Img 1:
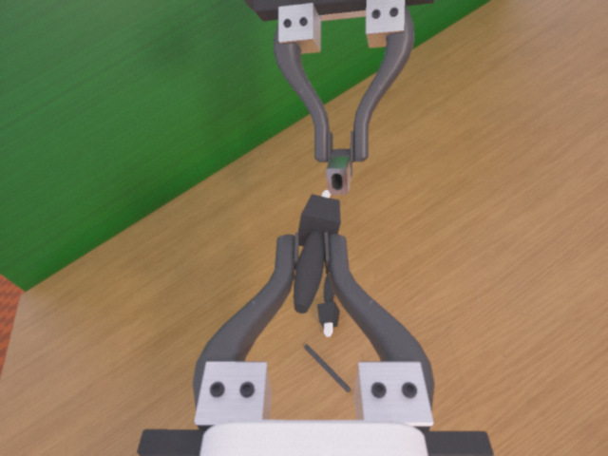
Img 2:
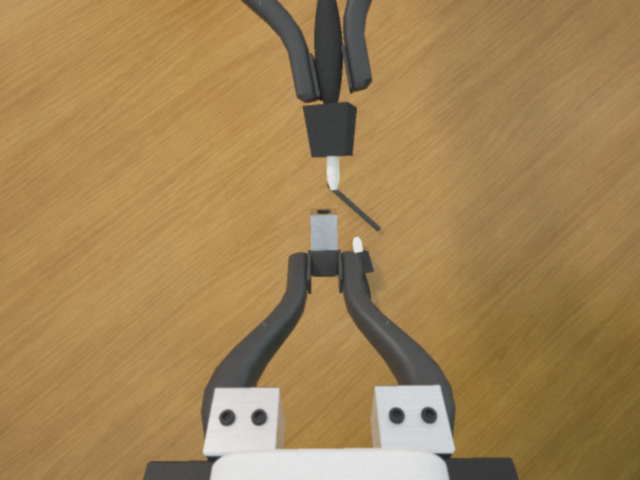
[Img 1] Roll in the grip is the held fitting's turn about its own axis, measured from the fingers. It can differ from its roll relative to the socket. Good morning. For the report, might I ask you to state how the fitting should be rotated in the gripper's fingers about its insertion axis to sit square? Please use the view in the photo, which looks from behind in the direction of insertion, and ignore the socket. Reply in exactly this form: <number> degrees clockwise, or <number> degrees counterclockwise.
9 degrees counterclockwise
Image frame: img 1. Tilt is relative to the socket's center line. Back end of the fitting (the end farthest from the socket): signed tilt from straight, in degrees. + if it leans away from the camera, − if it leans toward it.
4°
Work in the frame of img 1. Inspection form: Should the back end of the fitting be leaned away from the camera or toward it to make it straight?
The back end should be leaned 4° toward the camera.
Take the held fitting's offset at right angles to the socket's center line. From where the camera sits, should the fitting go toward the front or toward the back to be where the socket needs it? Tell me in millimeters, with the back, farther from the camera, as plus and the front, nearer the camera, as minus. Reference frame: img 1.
-2.9 mm
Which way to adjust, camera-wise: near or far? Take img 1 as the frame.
Near.
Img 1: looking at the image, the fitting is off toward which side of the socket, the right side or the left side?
the left side
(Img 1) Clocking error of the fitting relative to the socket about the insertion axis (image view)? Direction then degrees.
CW 15 deg
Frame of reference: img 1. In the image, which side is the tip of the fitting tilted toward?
Left
